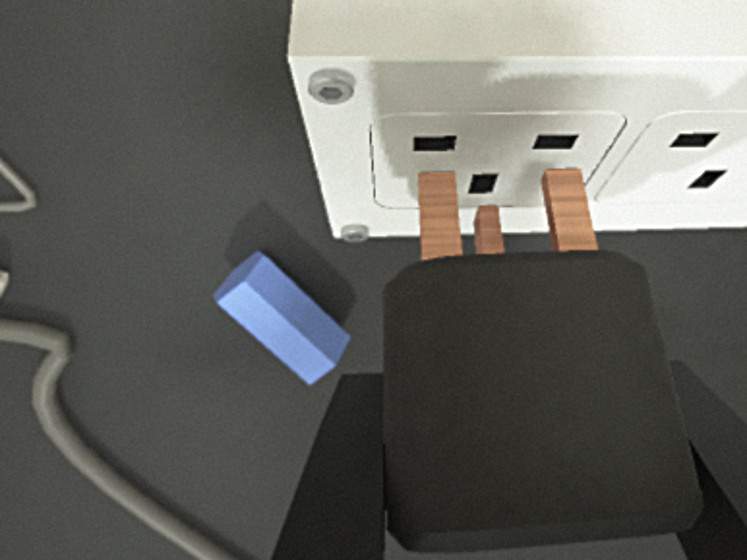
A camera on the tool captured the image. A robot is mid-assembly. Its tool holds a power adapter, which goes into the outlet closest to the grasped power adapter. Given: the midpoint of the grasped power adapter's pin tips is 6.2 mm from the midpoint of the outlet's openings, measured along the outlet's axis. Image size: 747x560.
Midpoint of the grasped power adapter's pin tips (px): (490, 196)
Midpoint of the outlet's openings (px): (487, 167)
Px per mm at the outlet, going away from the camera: 2.3
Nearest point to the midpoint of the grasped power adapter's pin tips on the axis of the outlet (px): (491, 196)
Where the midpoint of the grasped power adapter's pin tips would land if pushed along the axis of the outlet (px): (487, 167)
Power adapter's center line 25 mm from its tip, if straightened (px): (505, 333)
